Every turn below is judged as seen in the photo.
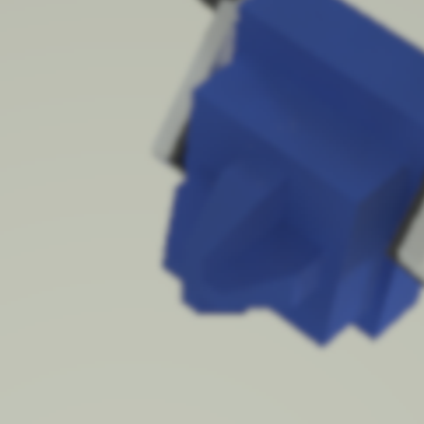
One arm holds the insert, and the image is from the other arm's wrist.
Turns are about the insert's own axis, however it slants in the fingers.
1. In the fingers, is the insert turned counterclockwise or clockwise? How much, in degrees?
Clockwise, 15°

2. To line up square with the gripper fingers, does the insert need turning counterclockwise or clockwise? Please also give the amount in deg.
Counterclockwise, 15°
